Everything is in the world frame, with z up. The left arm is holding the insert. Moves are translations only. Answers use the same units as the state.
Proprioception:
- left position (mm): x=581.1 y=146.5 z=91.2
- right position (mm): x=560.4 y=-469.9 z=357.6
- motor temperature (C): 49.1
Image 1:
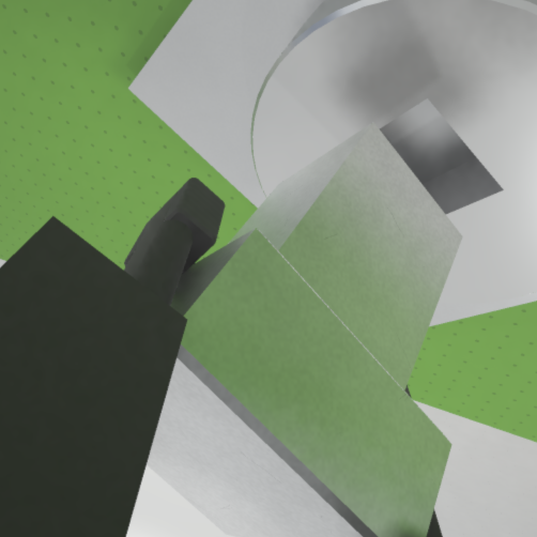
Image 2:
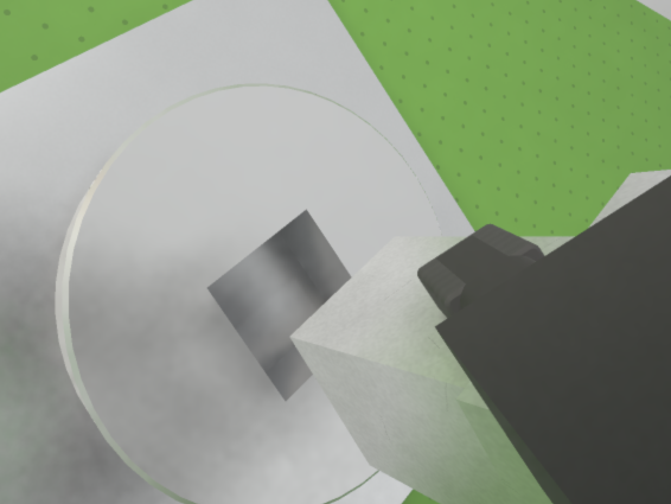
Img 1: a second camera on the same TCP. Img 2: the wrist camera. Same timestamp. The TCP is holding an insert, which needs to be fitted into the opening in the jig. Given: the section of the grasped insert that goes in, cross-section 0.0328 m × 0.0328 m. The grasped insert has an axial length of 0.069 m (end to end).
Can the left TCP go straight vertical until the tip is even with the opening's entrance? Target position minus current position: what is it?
x=0.0 y=0.0 z=-26.3
